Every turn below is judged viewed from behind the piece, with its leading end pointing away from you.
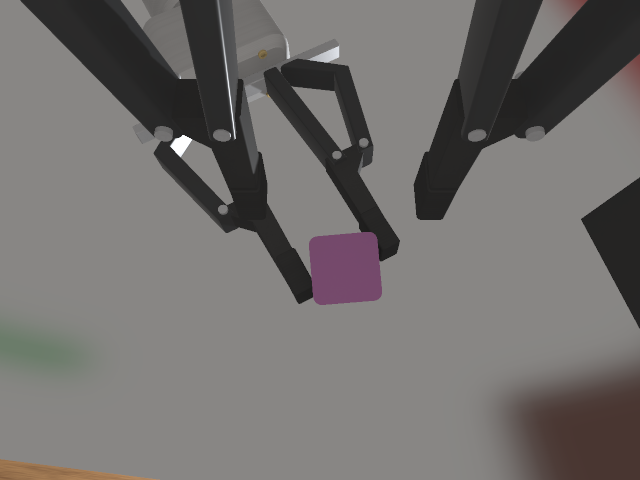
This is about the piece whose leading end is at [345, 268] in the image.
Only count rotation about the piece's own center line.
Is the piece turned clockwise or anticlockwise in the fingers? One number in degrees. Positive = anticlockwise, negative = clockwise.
22
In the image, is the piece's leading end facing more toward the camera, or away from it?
toward
